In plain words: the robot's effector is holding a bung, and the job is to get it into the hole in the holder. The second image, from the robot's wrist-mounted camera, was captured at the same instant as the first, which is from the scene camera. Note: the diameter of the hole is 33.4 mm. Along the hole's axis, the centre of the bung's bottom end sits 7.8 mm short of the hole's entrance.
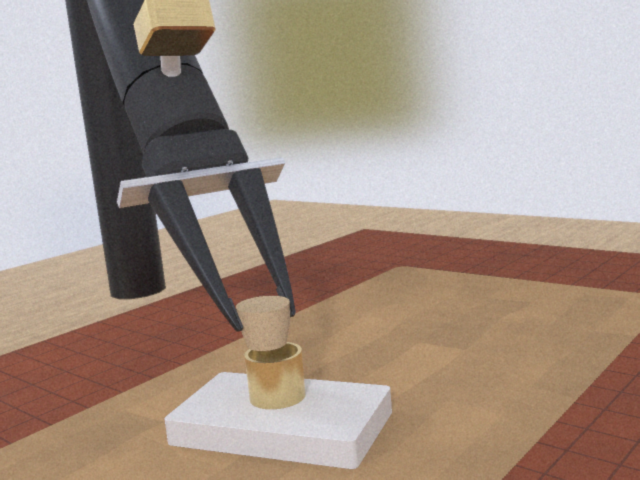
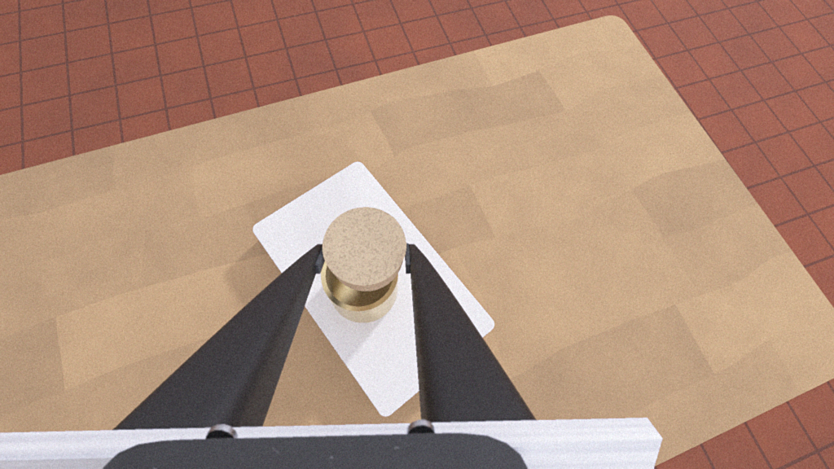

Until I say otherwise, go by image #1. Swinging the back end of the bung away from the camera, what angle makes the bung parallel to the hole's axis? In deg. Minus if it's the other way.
0
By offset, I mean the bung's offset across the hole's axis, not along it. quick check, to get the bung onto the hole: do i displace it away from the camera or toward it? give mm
away from the camera, 3.7 mm
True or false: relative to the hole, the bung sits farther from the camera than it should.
False
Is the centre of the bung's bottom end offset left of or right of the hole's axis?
Left
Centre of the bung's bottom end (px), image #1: x=267, y=343
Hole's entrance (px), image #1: x=273, y=352
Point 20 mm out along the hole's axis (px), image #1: x=270, y=323
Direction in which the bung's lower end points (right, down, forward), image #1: [0.09, 0.97, 0.22]
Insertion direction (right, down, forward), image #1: [0.09, 0.97, 0.22]
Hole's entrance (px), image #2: x=359, y=272
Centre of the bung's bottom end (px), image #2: x=368, y=264
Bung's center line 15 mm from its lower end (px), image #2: x=366, y=254
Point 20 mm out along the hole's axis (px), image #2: x=356, y=260
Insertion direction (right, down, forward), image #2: [-0.05, 0.37, 0.93]
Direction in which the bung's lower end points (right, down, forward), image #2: [-0.05, 0.37, 0.93]
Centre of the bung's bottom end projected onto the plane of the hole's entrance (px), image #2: x=369, y=269
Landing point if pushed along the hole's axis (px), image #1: x=268, y=354
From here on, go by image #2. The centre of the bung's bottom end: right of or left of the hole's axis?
Right
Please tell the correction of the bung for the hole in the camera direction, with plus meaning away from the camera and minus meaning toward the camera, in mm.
-0.8 mm
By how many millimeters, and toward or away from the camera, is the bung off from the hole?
0.8 mm away from the camera.
